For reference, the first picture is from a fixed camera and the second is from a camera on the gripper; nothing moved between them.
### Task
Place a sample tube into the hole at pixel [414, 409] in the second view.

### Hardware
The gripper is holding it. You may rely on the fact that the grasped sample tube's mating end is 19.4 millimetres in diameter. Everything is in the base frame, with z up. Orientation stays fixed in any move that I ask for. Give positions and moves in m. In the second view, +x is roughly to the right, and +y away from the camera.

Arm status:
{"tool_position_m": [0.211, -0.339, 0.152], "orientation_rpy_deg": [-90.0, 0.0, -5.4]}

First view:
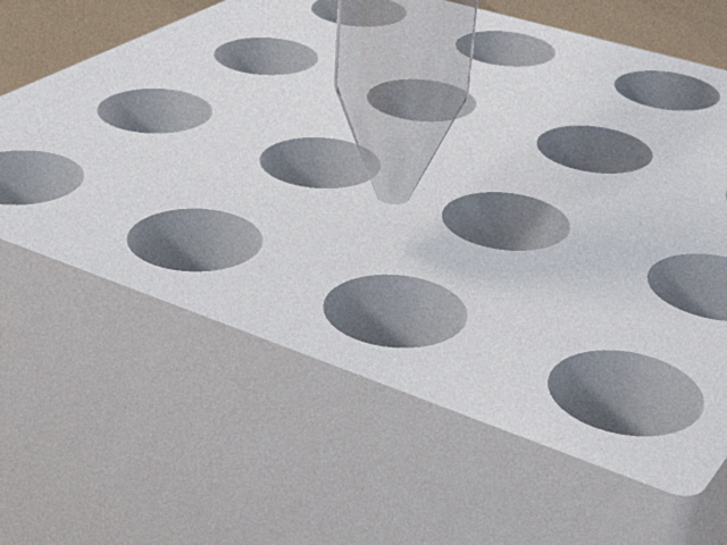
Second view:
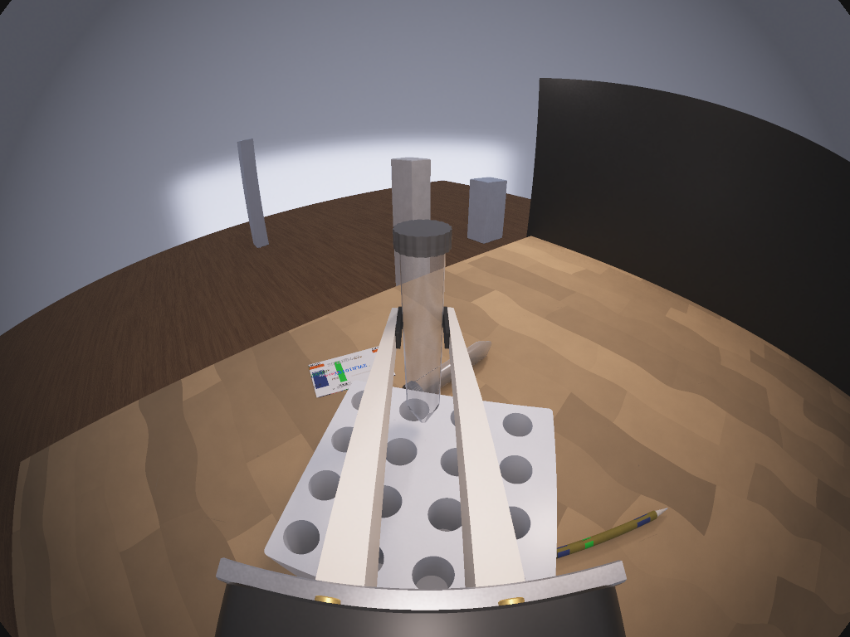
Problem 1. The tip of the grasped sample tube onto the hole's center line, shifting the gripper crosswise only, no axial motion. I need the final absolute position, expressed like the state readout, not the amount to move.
[0.206, -0.322, 0.152]
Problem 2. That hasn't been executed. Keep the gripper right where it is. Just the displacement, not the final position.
[0.000, 0.000, 0.000]
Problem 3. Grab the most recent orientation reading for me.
[-90.0, 0.0, -5.4]
